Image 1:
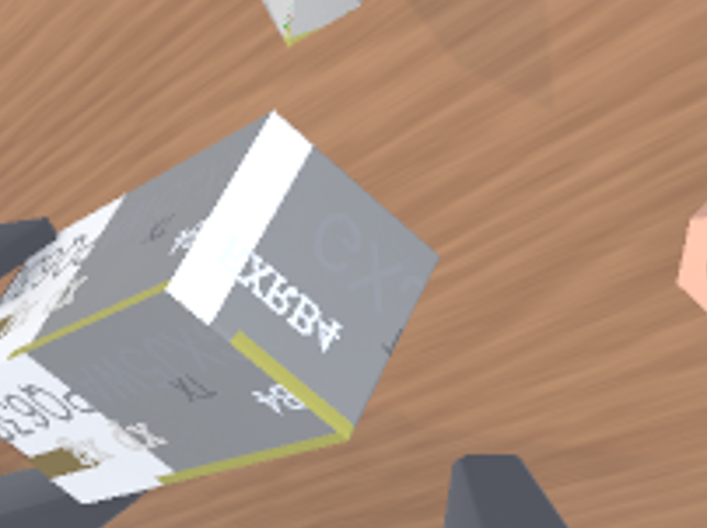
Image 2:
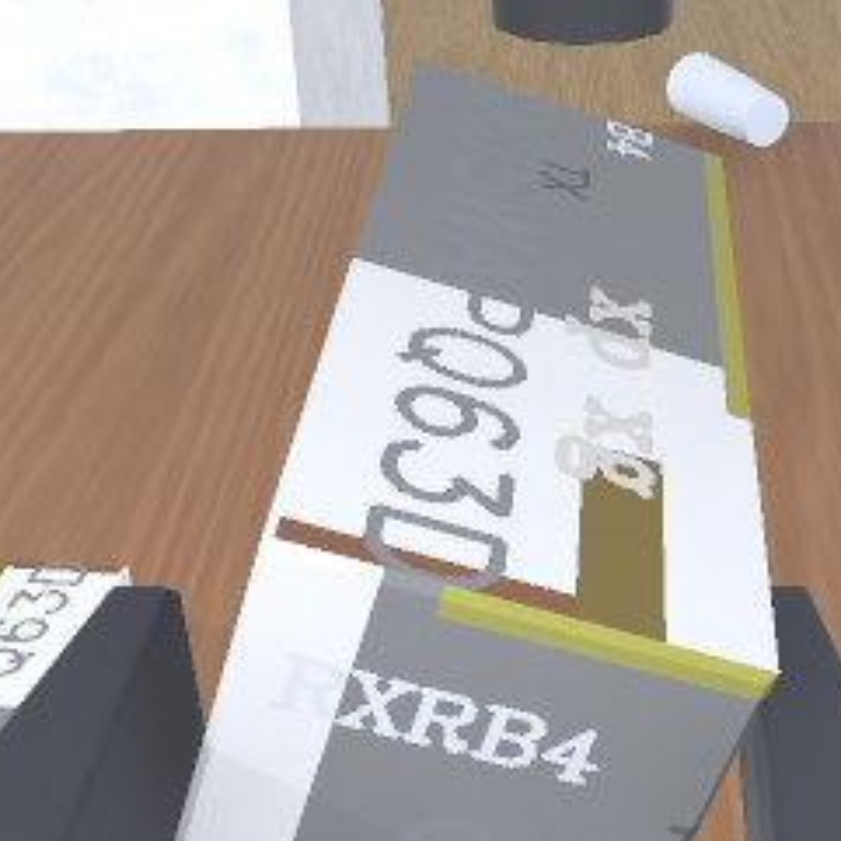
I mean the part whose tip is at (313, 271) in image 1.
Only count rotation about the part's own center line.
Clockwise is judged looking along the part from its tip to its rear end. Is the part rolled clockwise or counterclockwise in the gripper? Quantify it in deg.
counterclockwise, 19 degrees
